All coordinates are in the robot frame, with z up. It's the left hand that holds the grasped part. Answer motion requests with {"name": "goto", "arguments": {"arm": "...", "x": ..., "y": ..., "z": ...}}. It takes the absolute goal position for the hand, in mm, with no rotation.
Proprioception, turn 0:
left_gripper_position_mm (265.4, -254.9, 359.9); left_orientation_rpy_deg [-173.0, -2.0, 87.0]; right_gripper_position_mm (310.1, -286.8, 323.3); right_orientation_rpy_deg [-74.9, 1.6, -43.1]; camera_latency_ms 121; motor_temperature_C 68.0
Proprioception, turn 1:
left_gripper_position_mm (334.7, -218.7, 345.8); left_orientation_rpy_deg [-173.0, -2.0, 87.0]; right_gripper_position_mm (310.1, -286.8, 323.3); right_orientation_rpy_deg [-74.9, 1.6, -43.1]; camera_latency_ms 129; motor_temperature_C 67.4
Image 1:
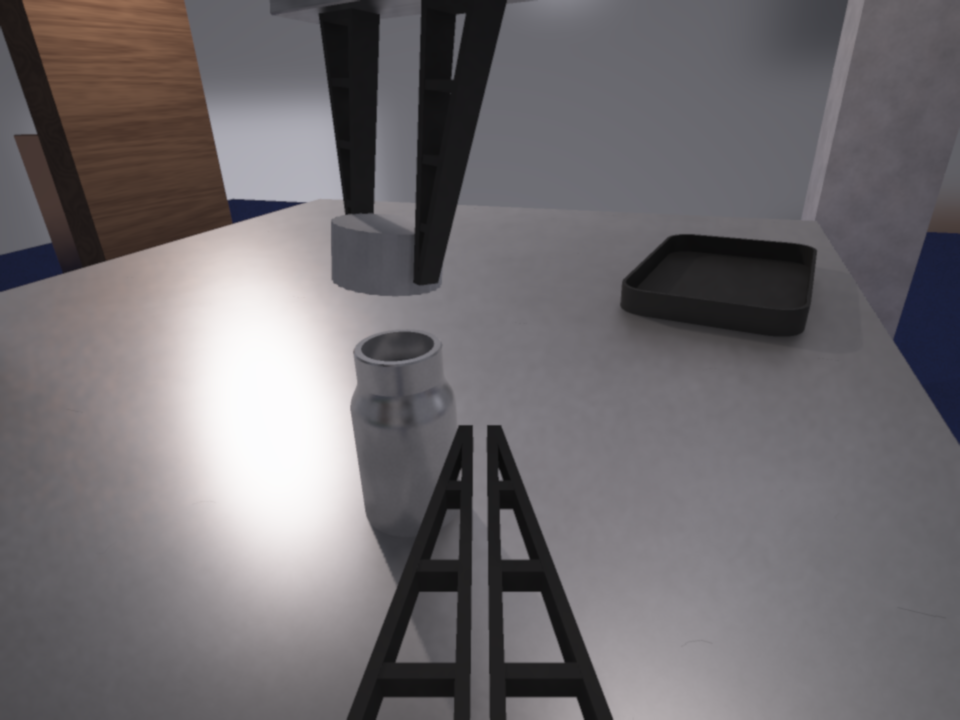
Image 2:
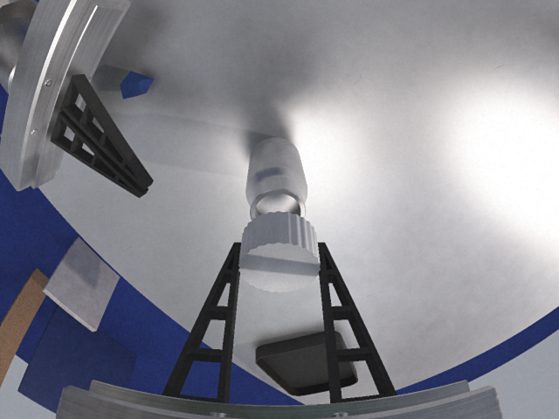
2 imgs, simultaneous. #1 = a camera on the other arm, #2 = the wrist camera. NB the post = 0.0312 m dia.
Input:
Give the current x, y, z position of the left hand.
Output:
(334.7, -218.7, 345.8)
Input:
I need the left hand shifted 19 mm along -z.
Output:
{"name": "goto", "arguments": {"arm": "left", "x": 334.7, "y": -218.7, "z": 326.8}}
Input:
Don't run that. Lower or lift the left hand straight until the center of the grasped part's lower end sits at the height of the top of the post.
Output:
{"name": "goto", "arguments": {"arm": "left", "x": 334.7, "y": -218.7, "z": 321.7}}
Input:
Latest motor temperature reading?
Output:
67.4 C
